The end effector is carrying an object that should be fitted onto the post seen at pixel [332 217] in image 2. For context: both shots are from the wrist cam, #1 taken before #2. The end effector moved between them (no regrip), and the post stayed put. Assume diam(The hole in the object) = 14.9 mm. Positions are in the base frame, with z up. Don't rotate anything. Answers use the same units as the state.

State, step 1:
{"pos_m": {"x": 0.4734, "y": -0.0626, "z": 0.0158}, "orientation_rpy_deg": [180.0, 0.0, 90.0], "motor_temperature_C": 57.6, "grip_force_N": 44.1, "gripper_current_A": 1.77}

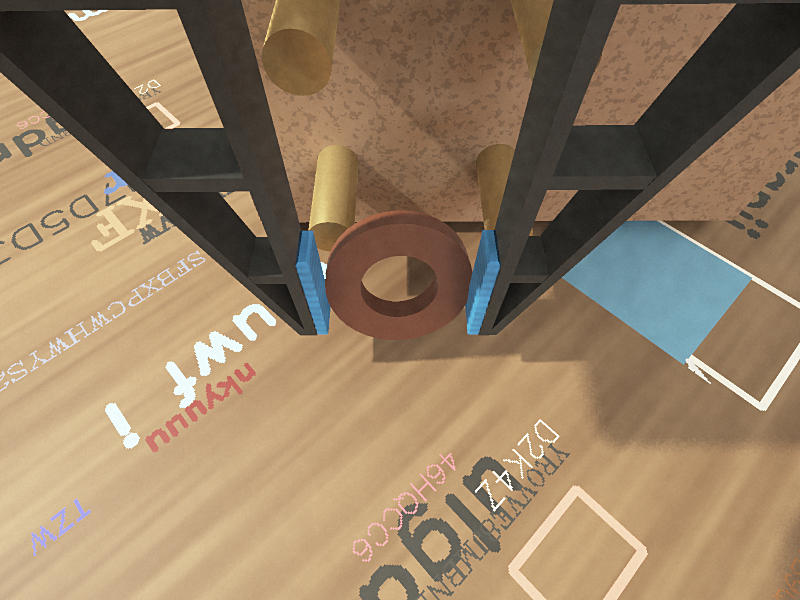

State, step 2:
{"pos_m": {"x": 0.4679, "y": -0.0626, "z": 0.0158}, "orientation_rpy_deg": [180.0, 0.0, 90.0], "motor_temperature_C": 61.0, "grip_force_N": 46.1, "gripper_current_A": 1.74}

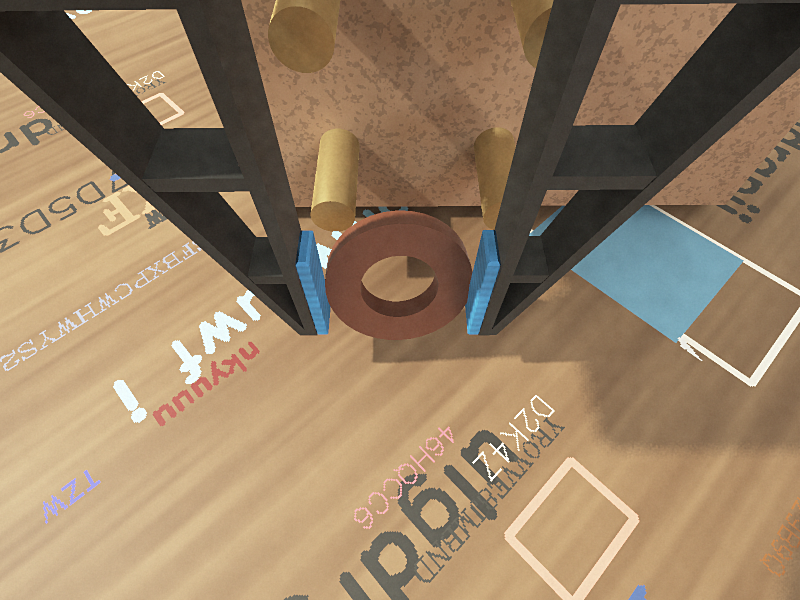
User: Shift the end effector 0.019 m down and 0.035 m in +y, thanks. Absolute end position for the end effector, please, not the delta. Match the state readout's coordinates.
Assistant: {"x": 0.4679, "y": -0.0276, "z": -0.0032}
